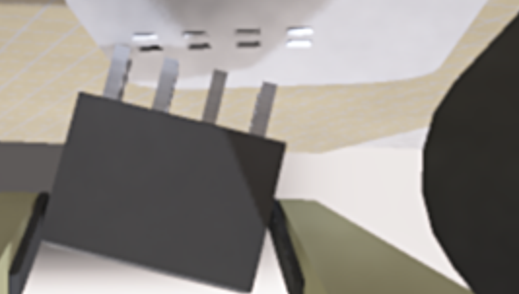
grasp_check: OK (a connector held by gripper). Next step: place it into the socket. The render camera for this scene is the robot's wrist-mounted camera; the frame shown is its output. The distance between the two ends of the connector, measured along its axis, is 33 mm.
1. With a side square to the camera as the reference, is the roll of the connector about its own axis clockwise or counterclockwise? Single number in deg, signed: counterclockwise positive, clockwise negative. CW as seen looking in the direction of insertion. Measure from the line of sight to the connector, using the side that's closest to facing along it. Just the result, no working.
+1.5
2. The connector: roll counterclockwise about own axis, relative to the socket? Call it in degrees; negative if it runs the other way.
-6.2
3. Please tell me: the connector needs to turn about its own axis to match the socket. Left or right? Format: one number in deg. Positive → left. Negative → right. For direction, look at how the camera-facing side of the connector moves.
+6.2
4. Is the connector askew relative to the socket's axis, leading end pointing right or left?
right
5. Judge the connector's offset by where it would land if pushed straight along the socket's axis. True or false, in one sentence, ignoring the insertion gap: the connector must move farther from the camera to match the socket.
False, it must not move farther from the camera.
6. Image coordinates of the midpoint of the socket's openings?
(222, 39)
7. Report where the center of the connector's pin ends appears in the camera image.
(195, 71)
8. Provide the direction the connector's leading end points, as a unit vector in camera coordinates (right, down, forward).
[0.24, -0.95, 0.18]
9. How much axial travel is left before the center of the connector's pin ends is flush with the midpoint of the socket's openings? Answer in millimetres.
3.6 mm
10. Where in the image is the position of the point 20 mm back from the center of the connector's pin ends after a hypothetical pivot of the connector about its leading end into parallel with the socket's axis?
(197, 194)
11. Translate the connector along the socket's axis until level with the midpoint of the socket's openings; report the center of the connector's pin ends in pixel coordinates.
(195, 50)
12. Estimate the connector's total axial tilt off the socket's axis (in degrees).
14.9
